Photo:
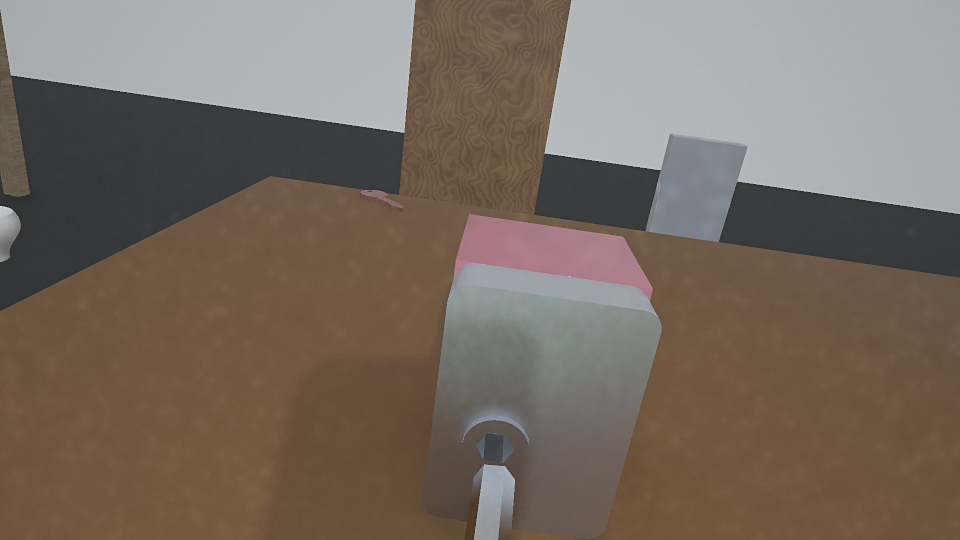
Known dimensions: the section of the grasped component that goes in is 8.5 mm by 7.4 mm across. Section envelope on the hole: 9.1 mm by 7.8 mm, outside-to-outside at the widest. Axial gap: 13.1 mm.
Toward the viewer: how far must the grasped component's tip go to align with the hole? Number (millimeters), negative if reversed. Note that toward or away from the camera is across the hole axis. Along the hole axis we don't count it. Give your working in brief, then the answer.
Leading end at (494, 476), hole at (495, 448)
Gap along the axis ≈ 13.1 mm
Pushed straight in, it lands at (496, 436)
Its miss has a component of 11.9 px toward the viewer
Scale that way ≈ 3.57 px/mm
Offset = 11.9 / 3.57 = 3.3 mm
=> -3.3

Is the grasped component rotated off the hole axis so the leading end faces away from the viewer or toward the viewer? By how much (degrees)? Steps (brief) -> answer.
If it were straight, the grasped component would be seen about 41° from end-on
It's seen about 49° from end-on
Its rear end leans 49 - 41 = 8° away from the viewer, so its leading end points toward the viewer
=> Toward, 8°

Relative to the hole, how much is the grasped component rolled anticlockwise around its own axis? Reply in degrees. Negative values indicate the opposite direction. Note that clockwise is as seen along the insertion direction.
+8

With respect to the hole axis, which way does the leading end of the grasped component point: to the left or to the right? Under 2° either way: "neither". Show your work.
Leading end at (494, 476)
10 mm back along its center line: (490, 517)
If it were straight, that would be at (492, 512)
The difference has a component of 2.4 px to the left
At about 5.23 px/mm, that's 2.4 / 5.23 = 0.5 mm
Its rear end leans asin(0.5 / 10) = 3° that way, so its leading end points to the right
=> Right
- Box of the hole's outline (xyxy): [476, 433, 513, 462]
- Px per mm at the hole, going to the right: 4.3
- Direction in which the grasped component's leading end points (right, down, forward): [0.11, -0.47, 0.87]
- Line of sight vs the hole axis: 39°
